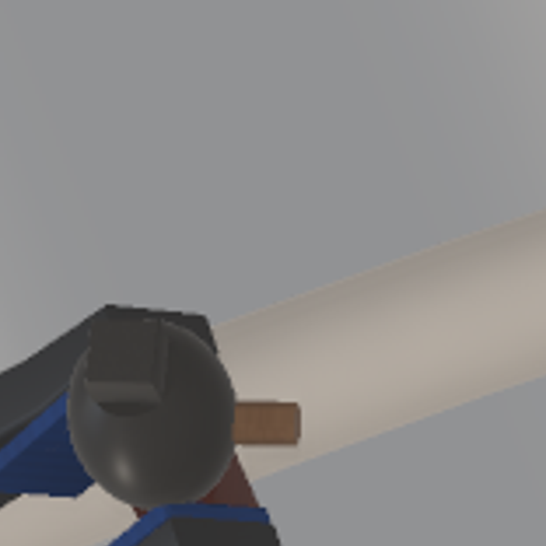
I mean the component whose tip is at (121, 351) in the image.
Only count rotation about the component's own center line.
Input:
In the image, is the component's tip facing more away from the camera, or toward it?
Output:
toward
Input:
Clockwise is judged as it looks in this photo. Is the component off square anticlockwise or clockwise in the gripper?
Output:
clockwise
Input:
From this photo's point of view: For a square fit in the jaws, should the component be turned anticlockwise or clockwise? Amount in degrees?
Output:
22° anticlockwise
